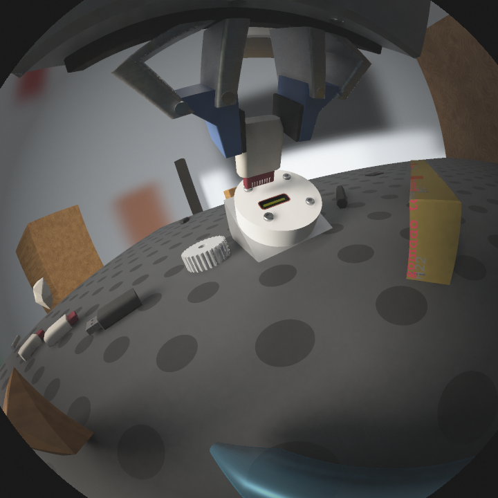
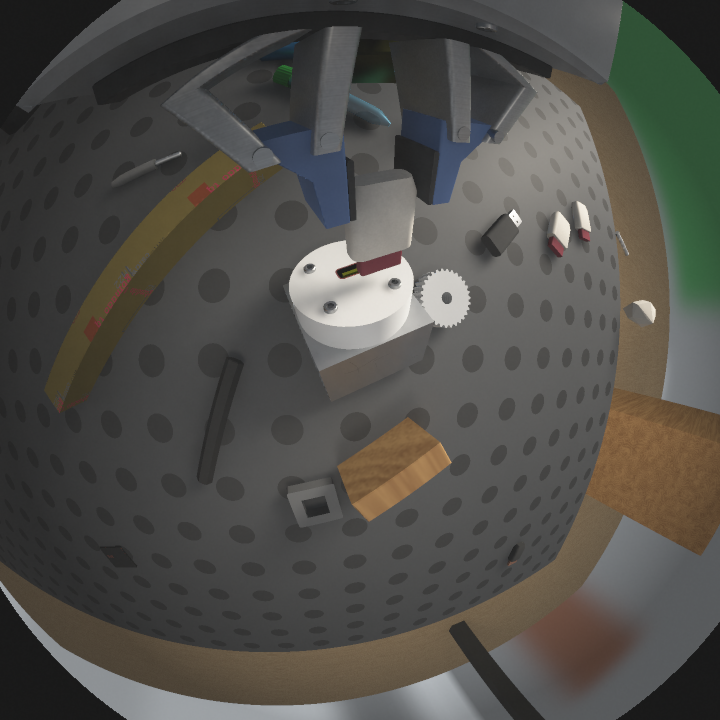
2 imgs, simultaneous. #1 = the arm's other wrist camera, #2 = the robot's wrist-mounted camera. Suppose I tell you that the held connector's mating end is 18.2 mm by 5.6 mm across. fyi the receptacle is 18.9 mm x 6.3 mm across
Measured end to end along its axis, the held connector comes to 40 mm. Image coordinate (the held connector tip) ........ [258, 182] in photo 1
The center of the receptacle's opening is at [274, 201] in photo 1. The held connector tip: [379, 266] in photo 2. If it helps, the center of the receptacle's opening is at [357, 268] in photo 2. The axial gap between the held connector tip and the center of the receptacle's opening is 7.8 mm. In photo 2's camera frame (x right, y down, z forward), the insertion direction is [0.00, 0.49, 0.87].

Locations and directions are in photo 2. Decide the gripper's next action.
Shift the held connector 9.1 mm left and 8.0 mm farther from the camera. Then slide it straight in.
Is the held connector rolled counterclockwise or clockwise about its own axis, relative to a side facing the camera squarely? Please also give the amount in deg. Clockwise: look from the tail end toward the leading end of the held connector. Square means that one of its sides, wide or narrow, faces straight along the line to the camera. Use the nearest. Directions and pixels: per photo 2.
28 degrees counterclockwise
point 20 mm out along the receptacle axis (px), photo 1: [276, 174]
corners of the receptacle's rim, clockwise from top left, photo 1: [257, 202], [285, 193], [290, 199], [262, 209]
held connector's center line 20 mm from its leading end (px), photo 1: [258, 153]
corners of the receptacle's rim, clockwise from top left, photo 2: [335, 270], [373, 258], [379, 265], [340, 279]
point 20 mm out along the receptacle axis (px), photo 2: [355, 231]
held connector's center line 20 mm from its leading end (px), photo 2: [379, 226]
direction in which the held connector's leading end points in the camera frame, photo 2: [0.01, 0.47, 0.88]
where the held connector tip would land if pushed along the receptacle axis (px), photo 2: [378, 279]
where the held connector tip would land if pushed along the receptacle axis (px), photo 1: [258, 192]
